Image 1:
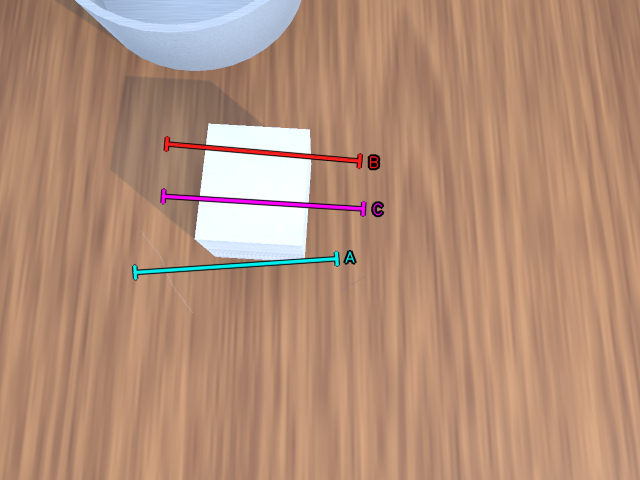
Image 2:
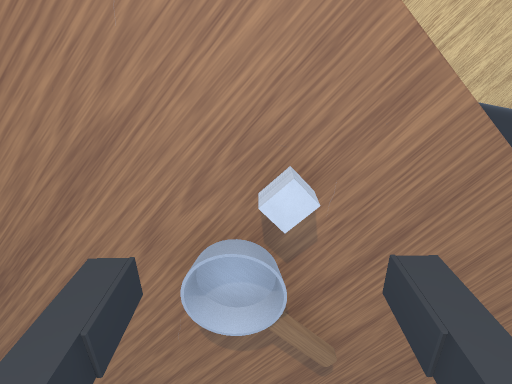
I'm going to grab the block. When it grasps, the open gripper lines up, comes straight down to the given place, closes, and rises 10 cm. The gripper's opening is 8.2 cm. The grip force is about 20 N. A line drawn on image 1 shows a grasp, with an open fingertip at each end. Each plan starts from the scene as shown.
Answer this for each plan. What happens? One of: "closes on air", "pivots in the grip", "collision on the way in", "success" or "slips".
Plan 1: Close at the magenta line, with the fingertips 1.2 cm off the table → success
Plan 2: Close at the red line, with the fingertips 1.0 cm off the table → success
